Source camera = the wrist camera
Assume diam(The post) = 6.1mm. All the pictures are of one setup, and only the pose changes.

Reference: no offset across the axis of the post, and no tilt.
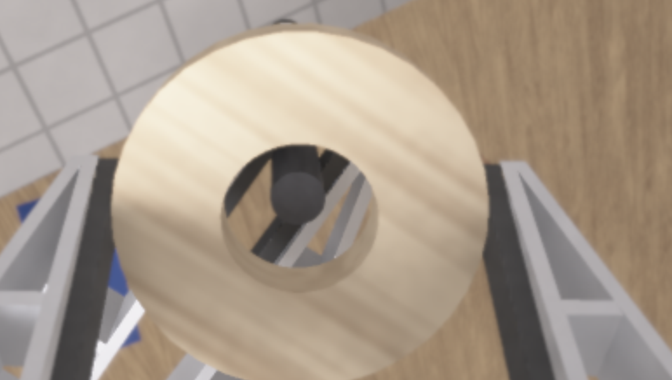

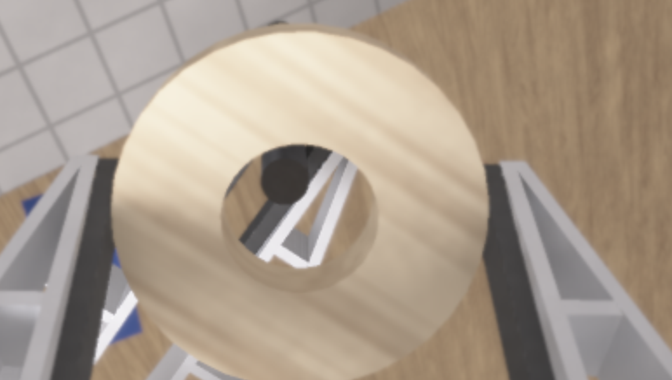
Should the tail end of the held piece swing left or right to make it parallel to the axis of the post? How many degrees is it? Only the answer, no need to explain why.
0.0°

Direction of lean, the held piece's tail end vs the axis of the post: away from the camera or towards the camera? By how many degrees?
0.1° away

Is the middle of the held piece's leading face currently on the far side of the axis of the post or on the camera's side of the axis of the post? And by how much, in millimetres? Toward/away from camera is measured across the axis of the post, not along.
2 mm to the camera's side

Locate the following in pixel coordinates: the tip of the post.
(284, 181)

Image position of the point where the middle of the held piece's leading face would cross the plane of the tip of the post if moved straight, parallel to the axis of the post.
(295, 164)

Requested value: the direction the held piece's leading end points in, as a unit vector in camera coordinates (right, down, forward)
[0.01, -0.28, 0.96]

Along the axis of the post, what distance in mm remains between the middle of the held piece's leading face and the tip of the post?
13 mm

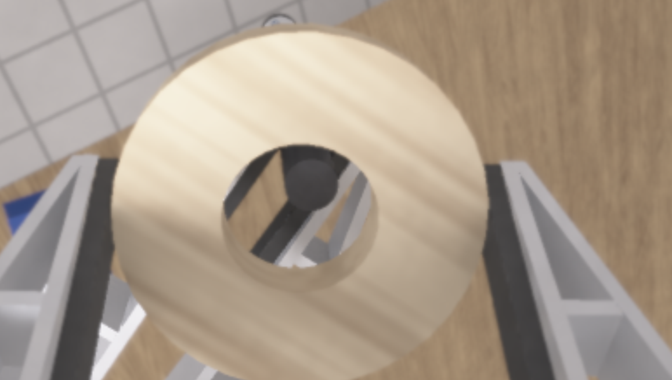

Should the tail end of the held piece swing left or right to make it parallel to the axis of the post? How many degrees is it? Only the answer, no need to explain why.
0.2° right

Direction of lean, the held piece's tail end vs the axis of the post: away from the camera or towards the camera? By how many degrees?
0.0°

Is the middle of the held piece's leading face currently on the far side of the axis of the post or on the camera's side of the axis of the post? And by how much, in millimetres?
0 mm

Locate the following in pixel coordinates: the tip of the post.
(311, 185)

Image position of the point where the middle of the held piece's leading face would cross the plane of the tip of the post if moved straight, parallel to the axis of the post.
(296, 191)

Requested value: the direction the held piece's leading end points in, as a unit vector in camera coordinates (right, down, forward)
[-0.01, -0.28, 0.96]

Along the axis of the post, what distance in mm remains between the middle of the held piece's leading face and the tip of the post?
3 mm

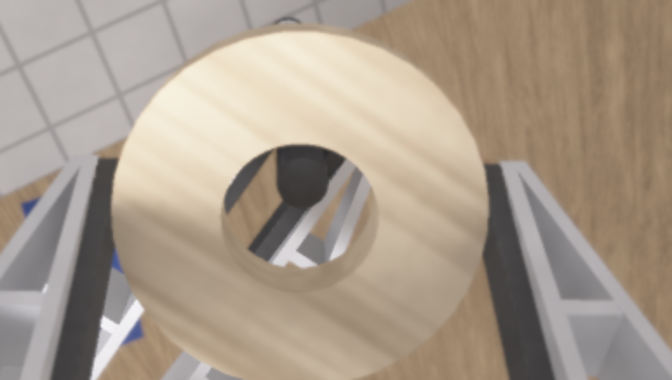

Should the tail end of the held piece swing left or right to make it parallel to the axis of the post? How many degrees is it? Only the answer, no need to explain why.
0.0°

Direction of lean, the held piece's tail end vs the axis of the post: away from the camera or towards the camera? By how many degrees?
0.1° away

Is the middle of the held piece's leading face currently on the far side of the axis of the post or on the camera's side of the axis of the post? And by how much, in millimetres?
0 mm

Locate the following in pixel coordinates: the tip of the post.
(302, 183)

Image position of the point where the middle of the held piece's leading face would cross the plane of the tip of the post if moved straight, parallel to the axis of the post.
(296, 182)

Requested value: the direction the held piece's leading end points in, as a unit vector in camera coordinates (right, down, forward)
[0.01, -0.28, 0.96]

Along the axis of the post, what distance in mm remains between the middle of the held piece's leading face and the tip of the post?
6 mm

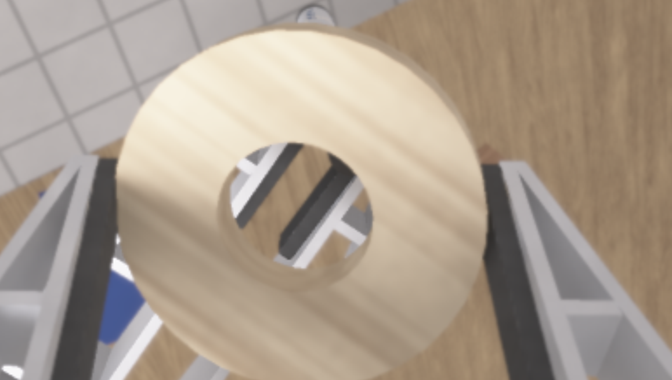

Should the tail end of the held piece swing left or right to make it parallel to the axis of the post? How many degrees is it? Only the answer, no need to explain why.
9.6° right

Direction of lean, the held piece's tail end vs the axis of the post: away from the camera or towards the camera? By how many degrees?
2.7° towards

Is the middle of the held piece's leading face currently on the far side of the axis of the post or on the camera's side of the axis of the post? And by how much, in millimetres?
1 mm to the far side

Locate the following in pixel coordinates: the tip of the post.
(352, 152)

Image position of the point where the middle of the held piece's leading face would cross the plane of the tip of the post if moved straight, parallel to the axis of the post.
(299, 166)

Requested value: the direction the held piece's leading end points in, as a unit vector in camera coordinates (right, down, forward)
[0.18, -0.26, 0.95]

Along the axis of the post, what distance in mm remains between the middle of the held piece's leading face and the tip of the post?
12 mm

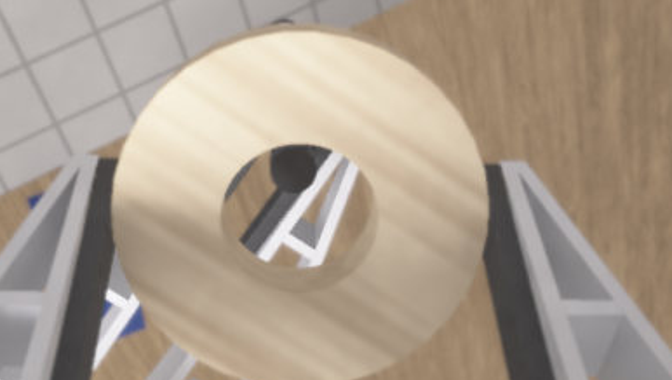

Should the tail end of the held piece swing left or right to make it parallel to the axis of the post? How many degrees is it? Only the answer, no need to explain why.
0.3° right

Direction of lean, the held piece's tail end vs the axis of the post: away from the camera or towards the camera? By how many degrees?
0.0°

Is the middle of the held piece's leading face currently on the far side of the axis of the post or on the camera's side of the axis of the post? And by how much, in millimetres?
3 mm to the camera's side

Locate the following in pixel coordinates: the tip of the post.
(293, 171)

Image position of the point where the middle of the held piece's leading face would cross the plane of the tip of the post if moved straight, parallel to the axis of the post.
(294, 152)

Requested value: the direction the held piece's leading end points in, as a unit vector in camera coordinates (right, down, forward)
[0.02, -0.28, 0.96]

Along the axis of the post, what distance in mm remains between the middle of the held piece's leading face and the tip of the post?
19 mm

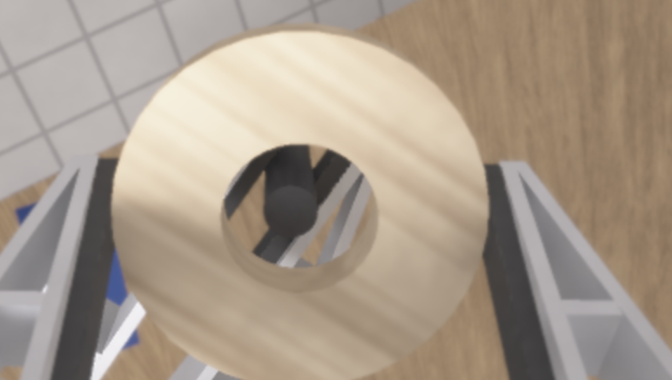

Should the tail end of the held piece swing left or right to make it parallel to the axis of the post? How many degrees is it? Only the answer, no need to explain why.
0.1° right

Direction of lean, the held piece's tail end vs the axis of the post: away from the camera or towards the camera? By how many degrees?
0.1° towards

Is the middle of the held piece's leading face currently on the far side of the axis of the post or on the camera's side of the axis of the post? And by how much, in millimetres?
2 mm to the camera's side

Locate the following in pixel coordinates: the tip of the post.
(290, 212)

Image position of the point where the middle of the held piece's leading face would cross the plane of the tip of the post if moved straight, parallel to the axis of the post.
(297, 197)

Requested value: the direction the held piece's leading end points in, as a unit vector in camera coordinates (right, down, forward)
[0.01, -0.28, 0.96]

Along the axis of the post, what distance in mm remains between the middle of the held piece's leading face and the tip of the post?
1 mm

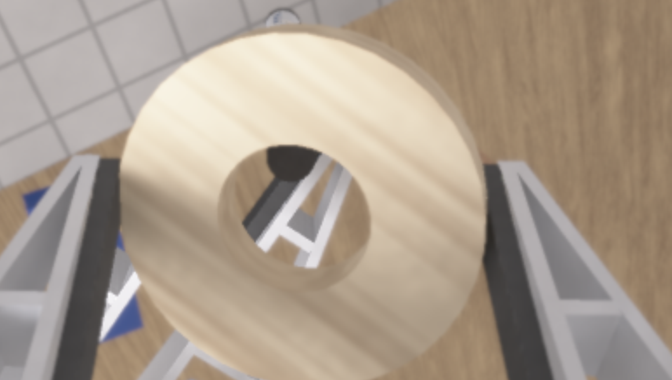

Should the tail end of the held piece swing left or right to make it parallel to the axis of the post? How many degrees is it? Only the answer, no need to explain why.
13.9° right

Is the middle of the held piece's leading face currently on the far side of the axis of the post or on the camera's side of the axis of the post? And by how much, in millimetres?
1 mm to the far side

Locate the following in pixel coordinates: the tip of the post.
(291, 158)

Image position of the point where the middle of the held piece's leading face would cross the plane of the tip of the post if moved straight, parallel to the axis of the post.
(302, 166)

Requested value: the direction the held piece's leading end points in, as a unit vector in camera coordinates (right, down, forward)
[0.25, -0.28, 0.93]

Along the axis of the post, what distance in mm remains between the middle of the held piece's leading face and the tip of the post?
12 mm
